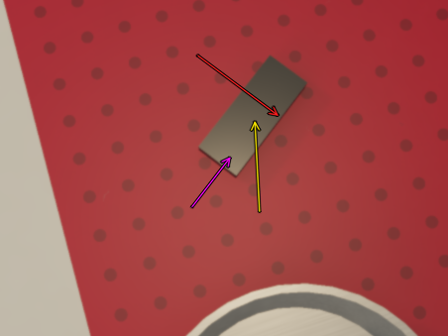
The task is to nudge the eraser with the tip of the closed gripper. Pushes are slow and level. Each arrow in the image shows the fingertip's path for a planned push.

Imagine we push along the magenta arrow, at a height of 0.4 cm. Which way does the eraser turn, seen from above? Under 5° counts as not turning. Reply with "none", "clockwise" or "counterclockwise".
none
